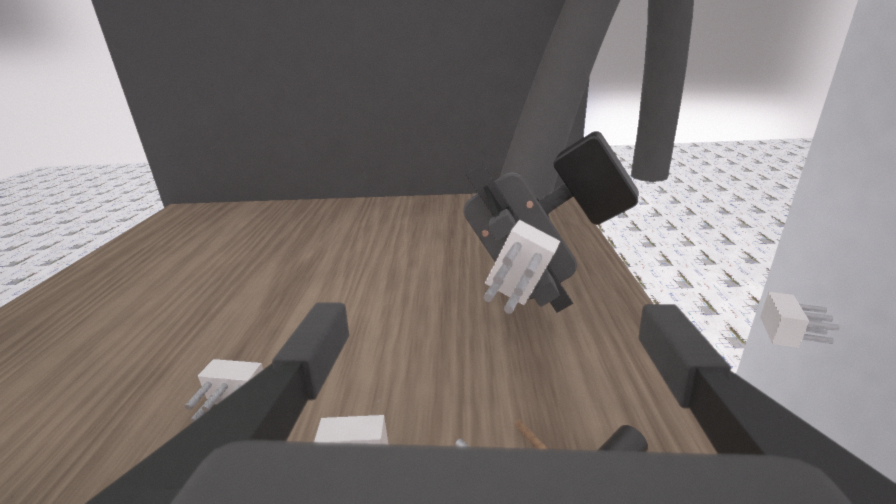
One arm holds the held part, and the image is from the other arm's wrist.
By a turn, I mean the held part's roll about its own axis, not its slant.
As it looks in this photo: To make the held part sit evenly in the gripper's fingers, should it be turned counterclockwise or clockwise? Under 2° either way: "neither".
clockwise

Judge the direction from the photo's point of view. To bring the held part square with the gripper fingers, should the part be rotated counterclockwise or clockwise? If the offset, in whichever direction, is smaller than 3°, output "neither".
clockwise

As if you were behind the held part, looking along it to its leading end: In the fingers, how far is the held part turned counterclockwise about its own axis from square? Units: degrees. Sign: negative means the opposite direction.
-30.8

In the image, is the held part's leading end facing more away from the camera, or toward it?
toward
